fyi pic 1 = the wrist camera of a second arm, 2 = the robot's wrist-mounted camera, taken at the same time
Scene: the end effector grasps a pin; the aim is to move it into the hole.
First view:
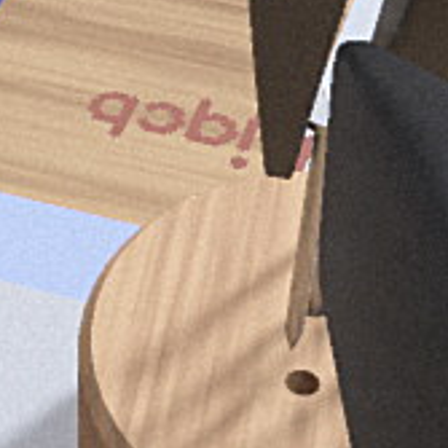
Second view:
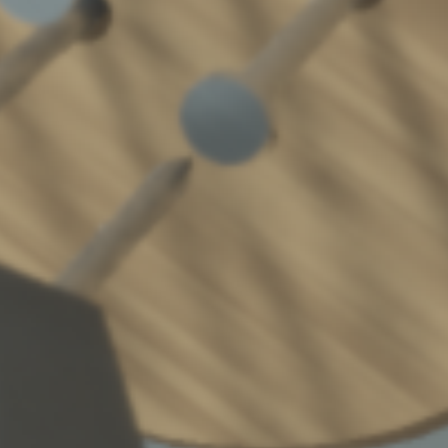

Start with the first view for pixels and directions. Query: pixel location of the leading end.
(291, 349)
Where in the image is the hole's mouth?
(302, 382)
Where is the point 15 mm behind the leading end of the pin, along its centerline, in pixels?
(308, 235)
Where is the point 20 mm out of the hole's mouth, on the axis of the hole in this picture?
(322, 228)
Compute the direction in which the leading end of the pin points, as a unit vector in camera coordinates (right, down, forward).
[-0.03, 0.75, 0.66]
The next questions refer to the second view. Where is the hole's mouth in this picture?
(245, 132)
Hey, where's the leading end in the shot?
(190, 157)
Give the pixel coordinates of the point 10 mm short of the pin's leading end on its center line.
(123, 232)
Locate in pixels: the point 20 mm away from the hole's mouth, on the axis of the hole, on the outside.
(103, 292)
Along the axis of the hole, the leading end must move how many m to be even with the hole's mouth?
0.0028 m
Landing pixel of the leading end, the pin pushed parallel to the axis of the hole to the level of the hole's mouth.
(209, 137)
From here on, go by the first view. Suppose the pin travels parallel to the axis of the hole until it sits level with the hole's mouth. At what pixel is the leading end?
(288, 369)
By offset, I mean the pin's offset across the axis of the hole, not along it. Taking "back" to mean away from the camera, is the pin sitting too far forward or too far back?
too far back
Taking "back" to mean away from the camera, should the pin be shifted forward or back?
forward
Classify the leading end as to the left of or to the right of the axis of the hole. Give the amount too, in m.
0.0014 m left
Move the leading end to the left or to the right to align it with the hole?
right
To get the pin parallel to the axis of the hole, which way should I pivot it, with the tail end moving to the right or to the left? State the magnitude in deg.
1° left
